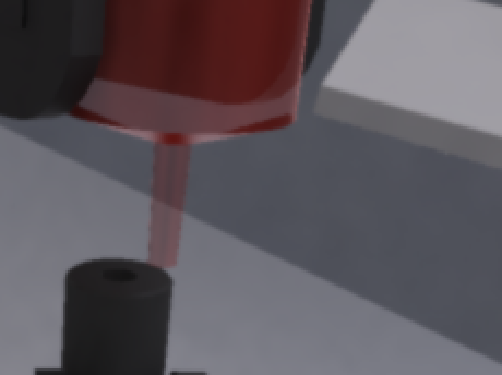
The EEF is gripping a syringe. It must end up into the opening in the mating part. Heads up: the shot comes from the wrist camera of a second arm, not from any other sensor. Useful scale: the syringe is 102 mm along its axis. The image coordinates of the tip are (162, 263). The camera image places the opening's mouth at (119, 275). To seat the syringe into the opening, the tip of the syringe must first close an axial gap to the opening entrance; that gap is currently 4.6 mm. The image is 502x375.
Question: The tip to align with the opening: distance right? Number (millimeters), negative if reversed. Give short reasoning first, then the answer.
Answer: Tip at (162, 263), opening at (119, 275)
Gap along the axis ≈ 4.6 mm
Pushed straight in, it lands at (158, 303)
Its miss has a component of 41.4 px right
Scale that way ≈ 9.0 px/mm
Offset = 41.4 / 9.0 = 4.6 mm
Answer: -4.6
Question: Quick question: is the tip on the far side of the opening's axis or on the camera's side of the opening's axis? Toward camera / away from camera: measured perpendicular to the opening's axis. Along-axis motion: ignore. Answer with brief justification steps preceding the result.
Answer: Tip at (162, 263), opening at (119, 275)
Gap along the axis ≈ 4.6 mm
Pushed straight in, it lands at (158, 303)
Its miss has a component of 26.0 px towards the camera
Scale that way ≈ 3.16 px/mm
Offset = 26.0 / 3.16 = 8.2 mm
Answer: Camera's side
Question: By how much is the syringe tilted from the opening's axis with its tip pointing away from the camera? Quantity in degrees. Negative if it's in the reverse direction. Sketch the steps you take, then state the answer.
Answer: If it were straight, the syringe would be seen about 71° from end-on
It's seen about 73° from end-on
Its tail end leans 73 - 71 = 2° away from the camera, so its tip points towards the camera
Answer: -2
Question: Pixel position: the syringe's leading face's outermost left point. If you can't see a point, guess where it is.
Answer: (147, 262)
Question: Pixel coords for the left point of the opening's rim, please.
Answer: (100, 274)
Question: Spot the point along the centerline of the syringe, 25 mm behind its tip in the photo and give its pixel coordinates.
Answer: (184, 18)
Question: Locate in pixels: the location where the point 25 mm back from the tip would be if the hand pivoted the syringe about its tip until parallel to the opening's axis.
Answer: (182, 19)
